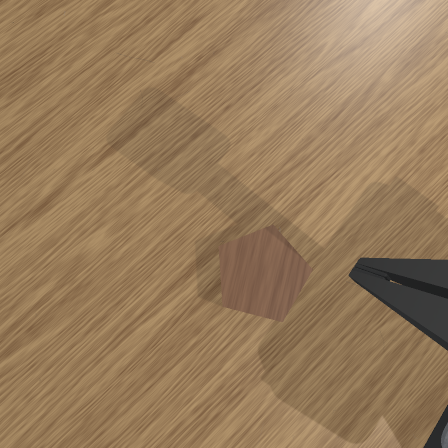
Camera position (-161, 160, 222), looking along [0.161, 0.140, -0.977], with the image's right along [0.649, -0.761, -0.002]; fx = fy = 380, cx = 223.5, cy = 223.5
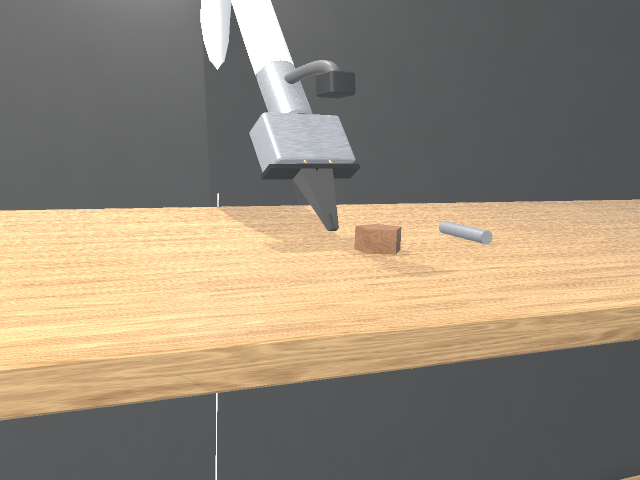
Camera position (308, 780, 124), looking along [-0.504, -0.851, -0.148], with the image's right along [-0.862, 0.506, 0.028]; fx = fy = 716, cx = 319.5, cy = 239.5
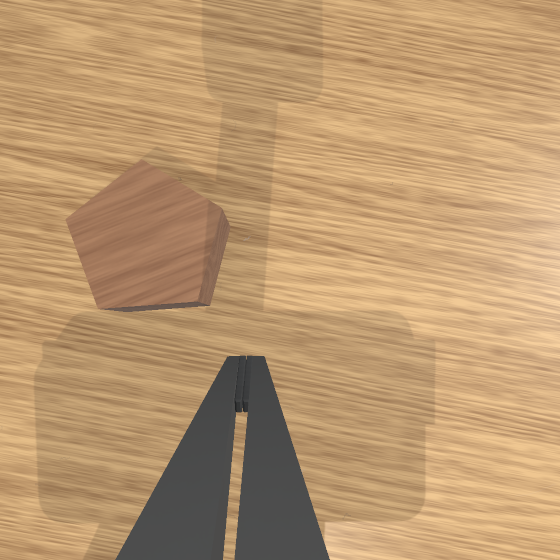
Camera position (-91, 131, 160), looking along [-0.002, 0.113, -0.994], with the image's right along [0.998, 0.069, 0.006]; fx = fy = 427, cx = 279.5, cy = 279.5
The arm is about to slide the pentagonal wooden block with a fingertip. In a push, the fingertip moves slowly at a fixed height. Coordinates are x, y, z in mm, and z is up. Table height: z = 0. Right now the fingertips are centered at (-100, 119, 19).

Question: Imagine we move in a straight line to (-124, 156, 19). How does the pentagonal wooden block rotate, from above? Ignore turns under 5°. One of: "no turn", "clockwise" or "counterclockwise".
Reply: counterclockwise
